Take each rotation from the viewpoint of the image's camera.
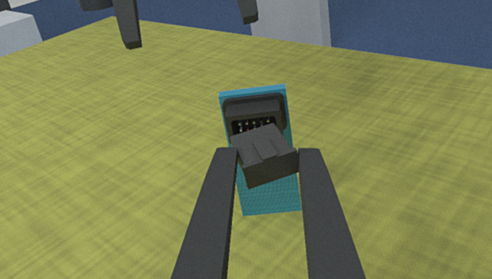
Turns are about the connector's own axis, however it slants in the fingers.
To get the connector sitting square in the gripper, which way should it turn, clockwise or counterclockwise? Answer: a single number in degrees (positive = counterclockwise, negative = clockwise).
-11
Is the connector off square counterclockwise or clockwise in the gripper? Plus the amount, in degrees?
11° counterclockwise
